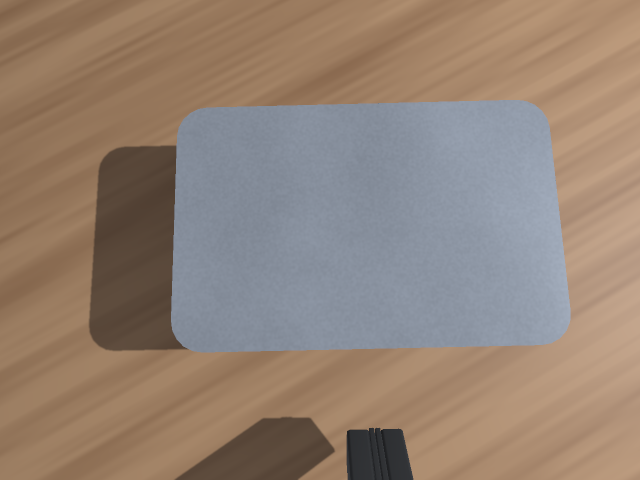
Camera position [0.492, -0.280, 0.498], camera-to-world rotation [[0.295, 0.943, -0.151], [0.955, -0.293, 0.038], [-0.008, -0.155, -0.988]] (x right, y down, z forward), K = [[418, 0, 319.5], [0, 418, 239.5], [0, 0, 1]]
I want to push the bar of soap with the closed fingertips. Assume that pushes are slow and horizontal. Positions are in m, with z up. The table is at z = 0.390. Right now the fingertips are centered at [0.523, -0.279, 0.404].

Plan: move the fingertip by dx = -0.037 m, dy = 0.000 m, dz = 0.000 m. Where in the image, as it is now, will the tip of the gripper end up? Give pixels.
[319, 276]

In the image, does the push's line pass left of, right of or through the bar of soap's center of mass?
Left of it

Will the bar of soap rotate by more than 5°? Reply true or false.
true
